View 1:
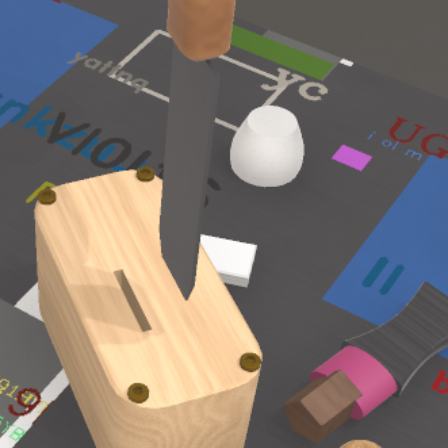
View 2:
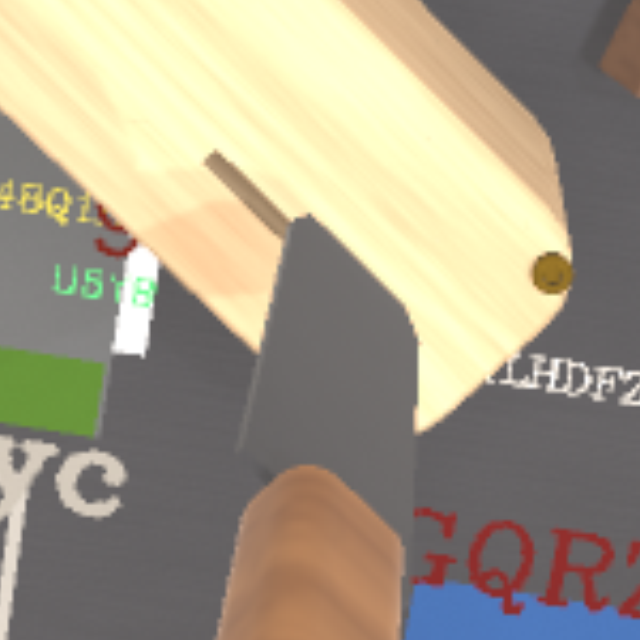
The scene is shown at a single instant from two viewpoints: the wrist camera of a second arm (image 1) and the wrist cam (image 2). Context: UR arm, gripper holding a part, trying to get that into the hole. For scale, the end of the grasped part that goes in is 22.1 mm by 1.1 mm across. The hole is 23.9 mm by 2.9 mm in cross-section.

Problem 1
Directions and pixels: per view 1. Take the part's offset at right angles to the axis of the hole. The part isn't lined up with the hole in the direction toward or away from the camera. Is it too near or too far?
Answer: Too near
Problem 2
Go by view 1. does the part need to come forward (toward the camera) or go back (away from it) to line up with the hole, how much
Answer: back, 5 mm
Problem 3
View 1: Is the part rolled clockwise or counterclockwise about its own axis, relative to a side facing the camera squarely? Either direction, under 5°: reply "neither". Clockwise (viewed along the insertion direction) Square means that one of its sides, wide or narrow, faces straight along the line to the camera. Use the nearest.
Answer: counterclockwise
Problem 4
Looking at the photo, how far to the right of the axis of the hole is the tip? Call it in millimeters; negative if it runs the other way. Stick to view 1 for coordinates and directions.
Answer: 11
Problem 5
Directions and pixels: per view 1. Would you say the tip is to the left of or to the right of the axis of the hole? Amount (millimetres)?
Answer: 11 mm right
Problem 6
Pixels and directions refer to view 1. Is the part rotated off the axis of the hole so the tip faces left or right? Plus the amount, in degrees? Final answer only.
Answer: 0°
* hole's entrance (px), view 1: (132, 299)
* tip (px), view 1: (174, 277)
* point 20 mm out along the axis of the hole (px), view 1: (134, 249)
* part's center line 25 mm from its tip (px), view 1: (181, 208)
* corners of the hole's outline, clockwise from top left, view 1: (112, 271), (122, 269), (152, 329), (142, 332)
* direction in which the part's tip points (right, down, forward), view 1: [0.00, 0.61, 0.79]
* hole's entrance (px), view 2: (272, 217)
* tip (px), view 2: (356, 260)
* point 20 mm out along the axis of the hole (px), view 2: (259, 270)
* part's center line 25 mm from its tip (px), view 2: (347, 336)
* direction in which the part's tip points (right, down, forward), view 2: [-0.03, -0.22, 0.97]
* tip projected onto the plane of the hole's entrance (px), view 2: (361, 222)
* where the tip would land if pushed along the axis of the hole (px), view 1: (170, 314)
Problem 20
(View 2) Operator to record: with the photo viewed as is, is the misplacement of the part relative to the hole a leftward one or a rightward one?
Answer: Rightward
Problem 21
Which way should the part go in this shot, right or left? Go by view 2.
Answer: It should go left.
